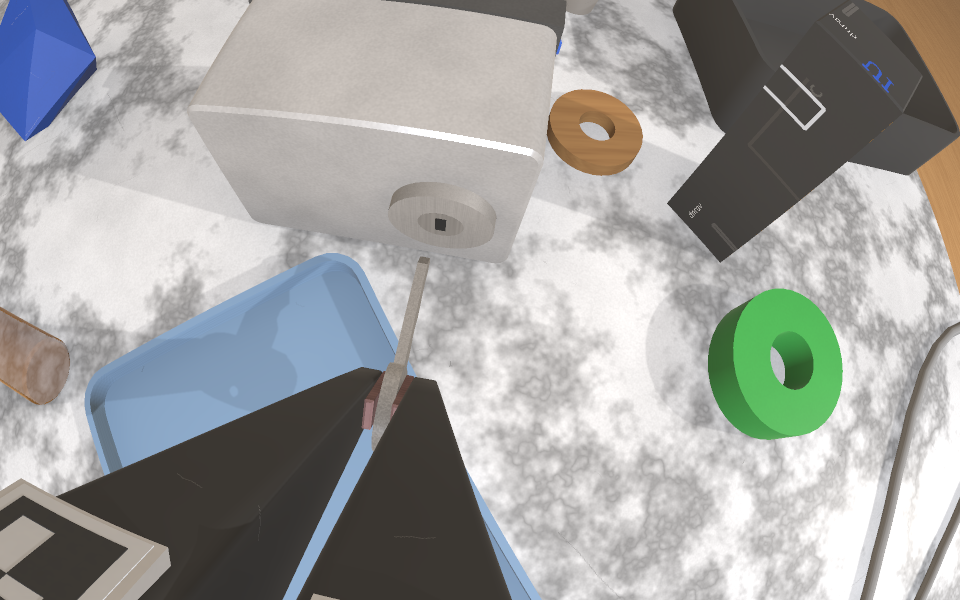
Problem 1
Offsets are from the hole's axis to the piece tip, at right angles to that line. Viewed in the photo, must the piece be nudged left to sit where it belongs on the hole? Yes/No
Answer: No

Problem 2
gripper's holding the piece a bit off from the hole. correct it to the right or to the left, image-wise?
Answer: to the right

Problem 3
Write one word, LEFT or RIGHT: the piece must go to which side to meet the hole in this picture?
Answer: RIGHT

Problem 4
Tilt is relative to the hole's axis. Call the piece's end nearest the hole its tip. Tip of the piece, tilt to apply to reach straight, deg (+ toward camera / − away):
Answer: 5°

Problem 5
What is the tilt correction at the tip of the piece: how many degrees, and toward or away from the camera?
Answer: 5° toward the camera

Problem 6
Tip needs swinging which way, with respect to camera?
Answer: Toward the camera.
